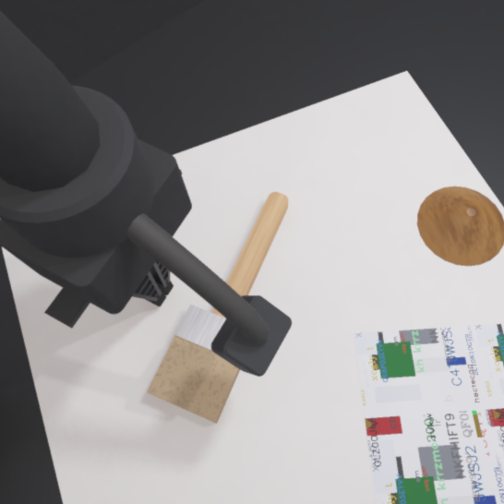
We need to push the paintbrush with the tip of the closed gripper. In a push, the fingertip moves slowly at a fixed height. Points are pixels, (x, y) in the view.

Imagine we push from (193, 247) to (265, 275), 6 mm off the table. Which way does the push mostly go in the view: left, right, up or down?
right

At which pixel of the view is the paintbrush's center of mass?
(223, 318)

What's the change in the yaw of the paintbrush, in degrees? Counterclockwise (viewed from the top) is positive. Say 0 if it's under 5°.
-21
